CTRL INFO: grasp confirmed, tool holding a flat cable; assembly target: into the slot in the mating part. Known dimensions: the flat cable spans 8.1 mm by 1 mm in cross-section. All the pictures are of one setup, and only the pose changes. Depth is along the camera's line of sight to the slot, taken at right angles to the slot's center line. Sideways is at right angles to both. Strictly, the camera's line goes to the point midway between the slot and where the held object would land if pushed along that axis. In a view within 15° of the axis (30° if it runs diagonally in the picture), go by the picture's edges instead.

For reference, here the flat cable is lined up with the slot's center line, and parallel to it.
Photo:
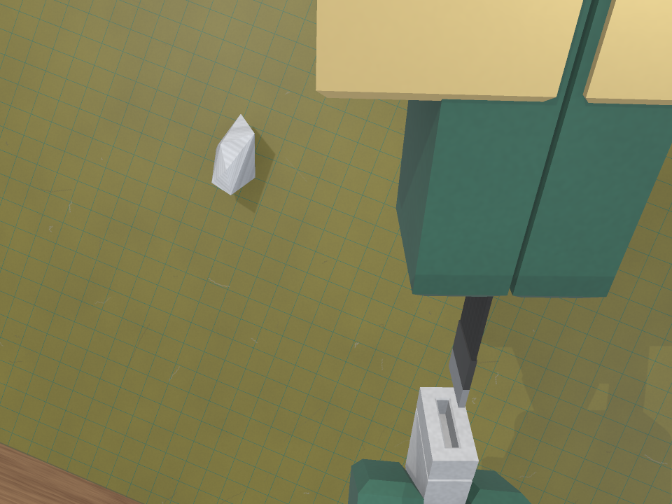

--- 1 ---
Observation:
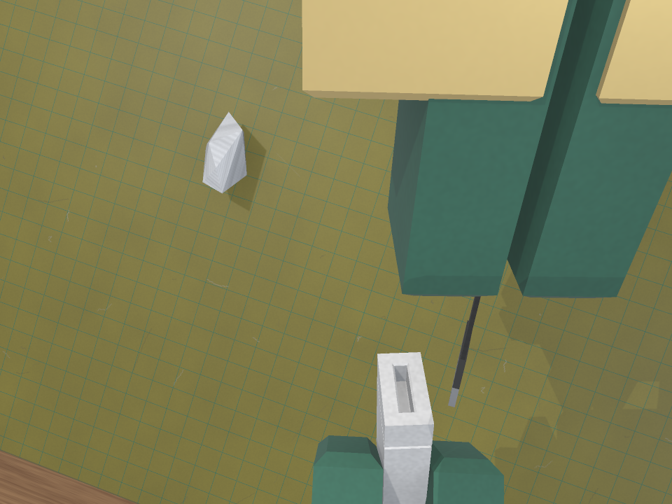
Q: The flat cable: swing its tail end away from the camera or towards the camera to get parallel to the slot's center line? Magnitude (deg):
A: 0°
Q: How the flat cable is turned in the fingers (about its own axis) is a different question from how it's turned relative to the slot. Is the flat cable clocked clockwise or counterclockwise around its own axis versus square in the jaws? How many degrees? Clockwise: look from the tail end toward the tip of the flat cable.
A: Clockwise, 20°
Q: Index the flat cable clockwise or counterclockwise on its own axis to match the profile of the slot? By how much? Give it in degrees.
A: Counterclockwise, 20°
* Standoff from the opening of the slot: 0.02 cm

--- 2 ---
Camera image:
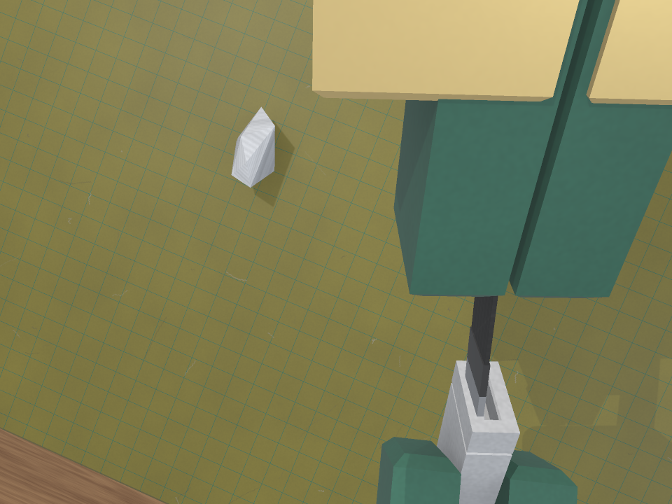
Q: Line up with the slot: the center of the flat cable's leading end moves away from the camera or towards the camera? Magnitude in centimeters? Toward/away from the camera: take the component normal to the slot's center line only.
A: Away, 0.38 cm
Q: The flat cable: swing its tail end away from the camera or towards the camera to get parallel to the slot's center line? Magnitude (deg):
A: Towards, 1°
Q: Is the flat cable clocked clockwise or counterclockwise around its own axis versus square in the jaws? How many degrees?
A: 0°
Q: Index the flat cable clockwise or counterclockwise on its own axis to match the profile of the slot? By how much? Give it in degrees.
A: Clockwise, 1°
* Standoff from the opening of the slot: 0.31 cm

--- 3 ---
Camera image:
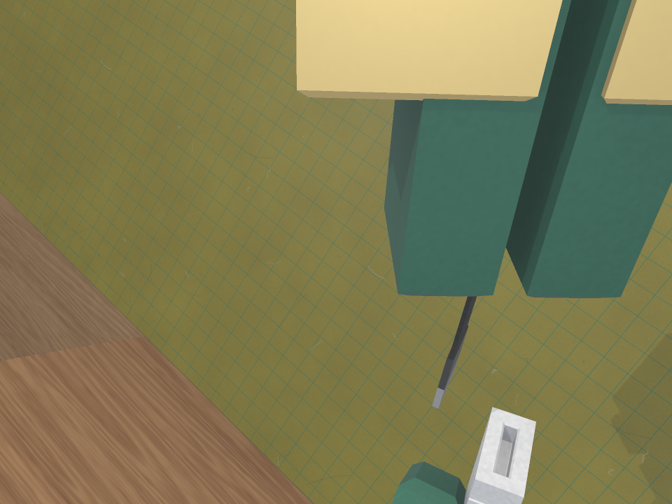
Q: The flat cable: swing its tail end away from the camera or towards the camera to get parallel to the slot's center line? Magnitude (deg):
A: Towards, 3°
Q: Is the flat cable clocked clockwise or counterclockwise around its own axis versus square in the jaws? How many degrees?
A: Clockwise, 27°
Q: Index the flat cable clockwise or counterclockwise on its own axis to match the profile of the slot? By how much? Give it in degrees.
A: Counterclockwise, 3°
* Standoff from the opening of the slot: 0.82 cm

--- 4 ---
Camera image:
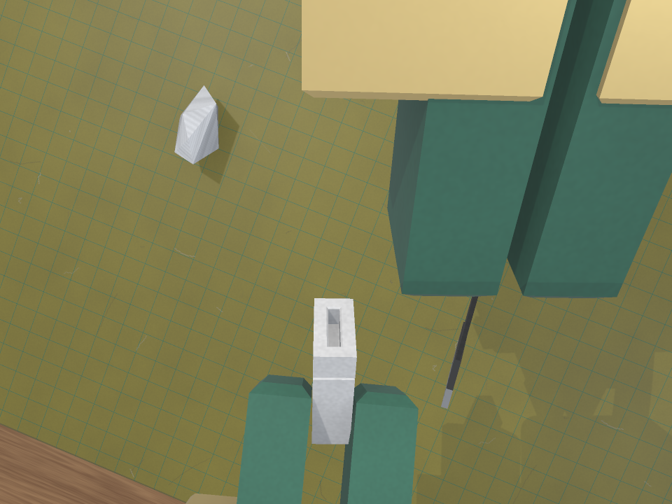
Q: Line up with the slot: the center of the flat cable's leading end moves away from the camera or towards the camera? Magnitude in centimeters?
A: Away, 1.04 cm
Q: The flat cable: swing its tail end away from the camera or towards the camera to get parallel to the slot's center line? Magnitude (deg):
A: Towards, 1°
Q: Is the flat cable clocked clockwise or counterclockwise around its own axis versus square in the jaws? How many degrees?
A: Clockwise, 20°
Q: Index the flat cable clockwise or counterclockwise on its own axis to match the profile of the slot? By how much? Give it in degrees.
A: Counterclockwise, 20°
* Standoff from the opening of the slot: 0.07 cm

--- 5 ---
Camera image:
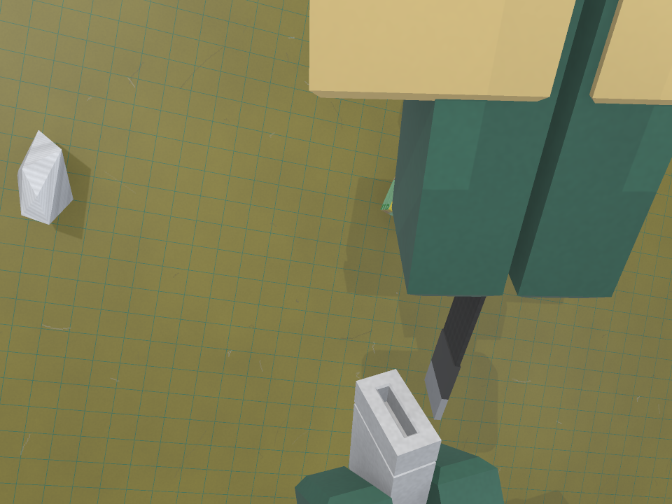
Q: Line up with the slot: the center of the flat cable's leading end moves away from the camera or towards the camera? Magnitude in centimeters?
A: Towards, 0.16 cm
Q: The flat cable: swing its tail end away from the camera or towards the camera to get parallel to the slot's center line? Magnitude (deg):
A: Towards, 9°
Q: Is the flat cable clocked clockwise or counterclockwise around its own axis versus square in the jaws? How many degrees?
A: Counterclockwise, 1°
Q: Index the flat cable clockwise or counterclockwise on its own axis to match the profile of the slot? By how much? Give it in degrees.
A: Counterclockwise, 21°
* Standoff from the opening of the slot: 0.21 cm

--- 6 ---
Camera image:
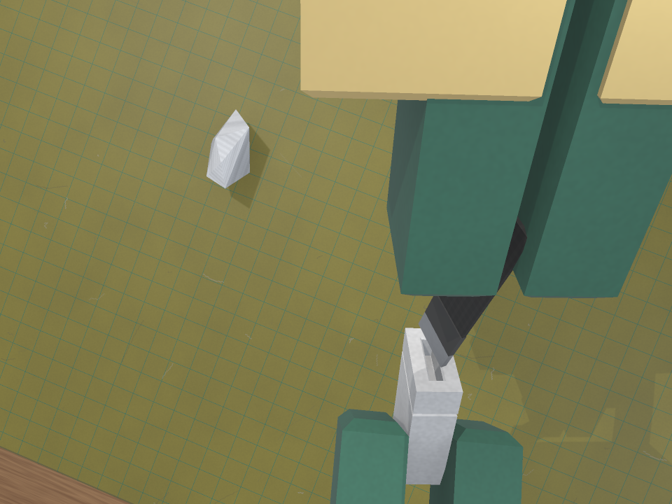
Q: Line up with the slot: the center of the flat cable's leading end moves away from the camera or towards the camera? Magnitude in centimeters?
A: Towards, 0.14 cm
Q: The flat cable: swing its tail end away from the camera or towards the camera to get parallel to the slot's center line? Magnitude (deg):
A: Away, 18°
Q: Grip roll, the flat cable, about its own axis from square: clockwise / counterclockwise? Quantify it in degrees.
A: Counterclockwise, 21°
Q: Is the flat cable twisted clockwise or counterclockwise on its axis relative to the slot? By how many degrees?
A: Counterclockwise, 22°
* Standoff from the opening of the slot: 0.16 cm
